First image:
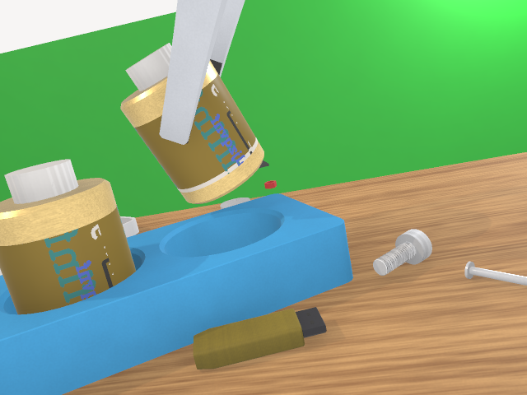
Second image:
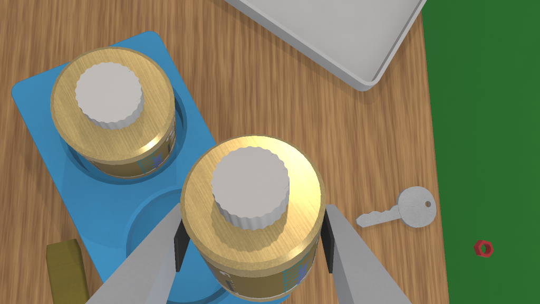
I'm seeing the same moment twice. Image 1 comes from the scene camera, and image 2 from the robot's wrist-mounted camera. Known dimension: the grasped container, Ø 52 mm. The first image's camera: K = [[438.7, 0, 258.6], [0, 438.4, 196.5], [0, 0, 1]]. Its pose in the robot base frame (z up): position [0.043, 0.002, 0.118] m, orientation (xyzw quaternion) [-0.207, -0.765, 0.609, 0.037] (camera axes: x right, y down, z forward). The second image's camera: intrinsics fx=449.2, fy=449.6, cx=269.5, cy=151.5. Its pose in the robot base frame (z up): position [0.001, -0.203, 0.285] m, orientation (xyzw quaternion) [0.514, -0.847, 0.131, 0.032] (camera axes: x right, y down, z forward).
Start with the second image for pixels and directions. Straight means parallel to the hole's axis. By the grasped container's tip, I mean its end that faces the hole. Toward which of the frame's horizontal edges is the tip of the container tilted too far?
Toward the bottom edge
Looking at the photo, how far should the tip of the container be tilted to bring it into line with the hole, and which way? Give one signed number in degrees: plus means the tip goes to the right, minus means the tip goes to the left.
-12°
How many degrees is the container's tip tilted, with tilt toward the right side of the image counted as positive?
12°
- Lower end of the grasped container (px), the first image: (226, 177)
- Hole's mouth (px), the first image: (222, 229)
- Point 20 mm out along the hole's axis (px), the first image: (213, 191)
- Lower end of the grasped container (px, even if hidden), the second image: (261, 246)
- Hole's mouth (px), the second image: (187, 246)
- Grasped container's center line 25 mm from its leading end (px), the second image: (258, 229)
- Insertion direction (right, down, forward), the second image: [-0.19, 0.19, 0.96]
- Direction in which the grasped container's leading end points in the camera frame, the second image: [0.03, 0.47, 0.88]
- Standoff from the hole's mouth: 19 mm
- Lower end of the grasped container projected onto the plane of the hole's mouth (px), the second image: (255, 245)
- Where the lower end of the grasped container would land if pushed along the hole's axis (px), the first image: (233, 208)
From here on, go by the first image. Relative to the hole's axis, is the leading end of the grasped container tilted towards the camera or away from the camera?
Away
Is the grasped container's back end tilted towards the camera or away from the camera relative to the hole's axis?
Towards
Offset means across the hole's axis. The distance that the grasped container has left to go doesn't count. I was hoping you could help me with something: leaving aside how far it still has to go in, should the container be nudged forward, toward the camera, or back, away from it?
forward
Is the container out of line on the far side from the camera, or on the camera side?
On the far side from the camera, 34 mm.
